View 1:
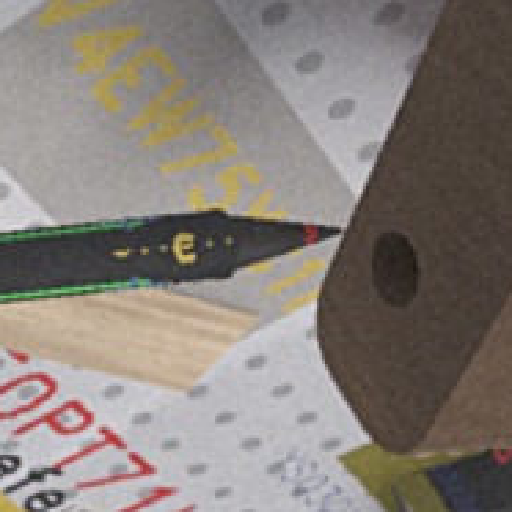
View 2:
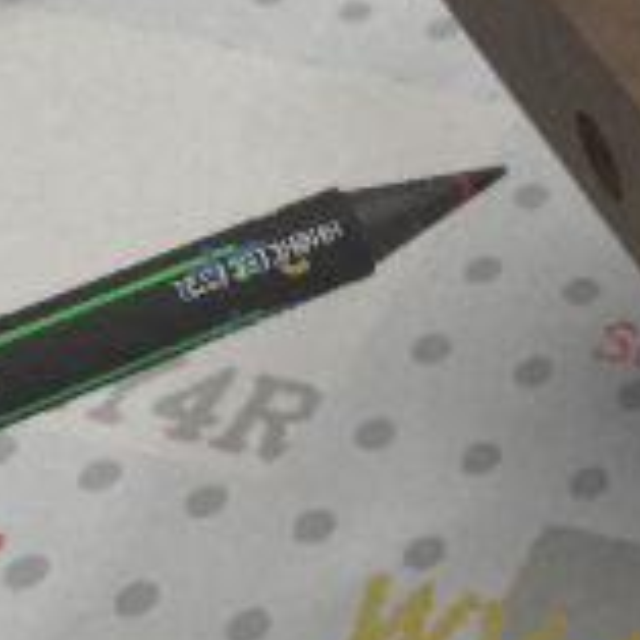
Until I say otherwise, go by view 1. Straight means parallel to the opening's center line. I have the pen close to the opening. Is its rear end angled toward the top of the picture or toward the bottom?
Bottom

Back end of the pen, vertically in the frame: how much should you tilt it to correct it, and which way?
2.3°, up

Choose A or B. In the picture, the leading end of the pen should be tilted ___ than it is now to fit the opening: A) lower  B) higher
A

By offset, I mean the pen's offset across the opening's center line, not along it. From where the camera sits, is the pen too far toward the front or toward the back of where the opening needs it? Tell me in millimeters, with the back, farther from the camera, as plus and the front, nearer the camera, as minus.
-2 mm

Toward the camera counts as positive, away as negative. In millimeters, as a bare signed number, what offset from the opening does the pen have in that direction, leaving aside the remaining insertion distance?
2

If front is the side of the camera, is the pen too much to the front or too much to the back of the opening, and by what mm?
Too much to the front, 2 mm.

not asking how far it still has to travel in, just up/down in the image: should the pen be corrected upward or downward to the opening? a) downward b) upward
a
